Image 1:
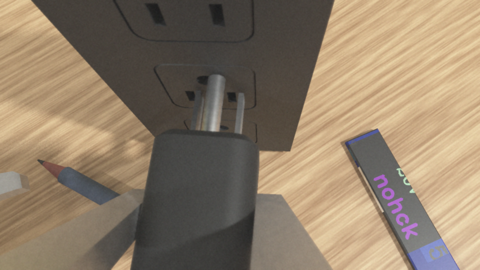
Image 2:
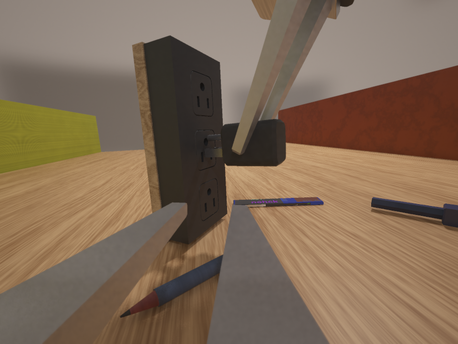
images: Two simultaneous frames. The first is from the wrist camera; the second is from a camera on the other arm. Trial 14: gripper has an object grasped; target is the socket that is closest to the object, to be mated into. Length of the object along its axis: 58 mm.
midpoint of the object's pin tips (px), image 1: (219, 87)
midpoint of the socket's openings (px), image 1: (209, 89)
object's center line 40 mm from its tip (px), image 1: (201, 228)
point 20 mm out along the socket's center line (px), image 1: (203, 154)
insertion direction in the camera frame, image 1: [0.05, -0.95, 0.31]
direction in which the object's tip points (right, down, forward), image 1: [0.09, -0.94, 0.34]
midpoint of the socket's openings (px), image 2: (206, 149)
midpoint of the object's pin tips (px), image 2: (208, 145)
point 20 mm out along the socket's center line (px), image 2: (229, 149)
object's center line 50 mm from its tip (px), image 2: (270, 142)
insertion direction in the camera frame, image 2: [-0.89, -0.05, 0.45]
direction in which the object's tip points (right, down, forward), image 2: [-0.87, -0.02, 0.49]
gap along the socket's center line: 0.4 mm
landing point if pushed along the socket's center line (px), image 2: (208, 145)
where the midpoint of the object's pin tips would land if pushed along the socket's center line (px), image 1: (219, 86)
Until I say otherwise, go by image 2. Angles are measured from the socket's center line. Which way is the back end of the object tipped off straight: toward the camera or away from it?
The back end is tipped toward the camera.
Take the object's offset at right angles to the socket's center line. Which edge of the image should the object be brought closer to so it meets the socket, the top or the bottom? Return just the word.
bottom
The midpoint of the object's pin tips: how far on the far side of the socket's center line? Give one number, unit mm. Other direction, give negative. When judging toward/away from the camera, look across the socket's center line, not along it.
+3.0
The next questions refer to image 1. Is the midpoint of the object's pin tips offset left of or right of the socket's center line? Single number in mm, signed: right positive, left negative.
+2.8
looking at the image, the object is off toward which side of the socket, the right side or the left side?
the right side
